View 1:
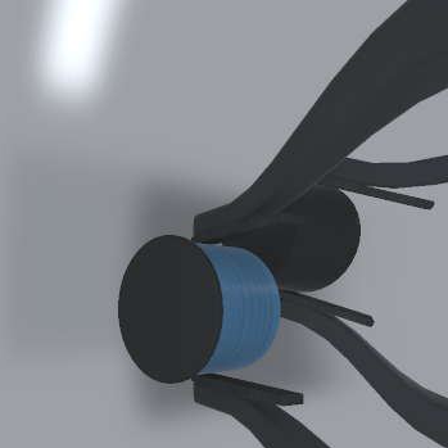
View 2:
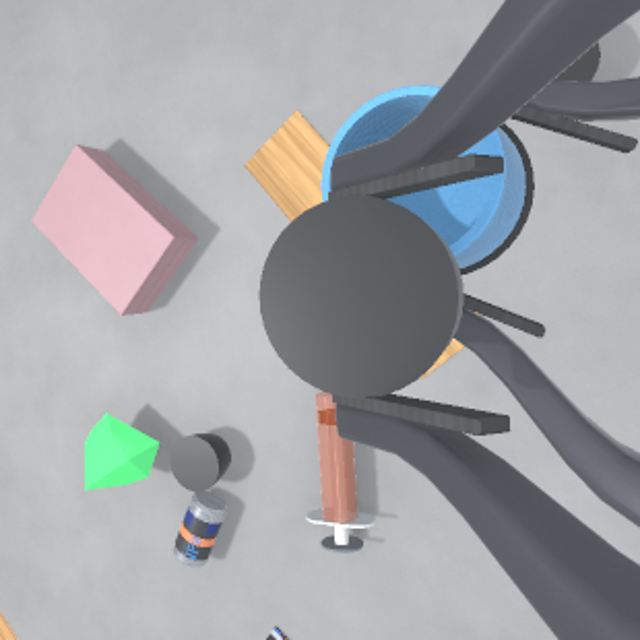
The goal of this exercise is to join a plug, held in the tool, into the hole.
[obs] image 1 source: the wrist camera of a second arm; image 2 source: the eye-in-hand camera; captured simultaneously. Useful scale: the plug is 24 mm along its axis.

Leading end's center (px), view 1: [256, 232]
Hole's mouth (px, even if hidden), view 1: [225, 308]
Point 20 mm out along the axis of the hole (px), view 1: [264, 308]
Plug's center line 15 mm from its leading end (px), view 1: [287, 236]
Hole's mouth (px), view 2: [405, 177]
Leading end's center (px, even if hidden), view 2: [387, 294]
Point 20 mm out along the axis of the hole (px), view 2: [372, 163]
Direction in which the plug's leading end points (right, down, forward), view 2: [0.50, -0.02, 0.87]
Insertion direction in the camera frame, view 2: [0.56, 0.00, 0.83]
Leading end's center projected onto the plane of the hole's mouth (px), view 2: [394, 293]
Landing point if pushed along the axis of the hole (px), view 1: [245, 231]
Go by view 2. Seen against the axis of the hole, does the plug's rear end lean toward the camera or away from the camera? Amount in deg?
4° toward
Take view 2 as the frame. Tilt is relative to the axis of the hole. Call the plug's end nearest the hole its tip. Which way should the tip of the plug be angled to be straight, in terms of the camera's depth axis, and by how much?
Toward the camera, 4°
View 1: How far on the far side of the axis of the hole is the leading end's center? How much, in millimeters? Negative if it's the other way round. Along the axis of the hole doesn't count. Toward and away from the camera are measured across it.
-4.6
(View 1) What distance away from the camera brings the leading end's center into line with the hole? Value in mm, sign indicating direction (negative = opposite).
4.6
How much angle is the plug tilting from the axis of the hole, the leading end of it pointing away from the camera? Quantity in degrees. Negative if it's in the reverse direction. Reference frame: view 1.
4
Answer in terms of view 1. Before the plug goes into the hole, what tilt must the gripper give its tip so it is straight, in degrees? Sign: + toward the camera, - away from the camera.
+4°
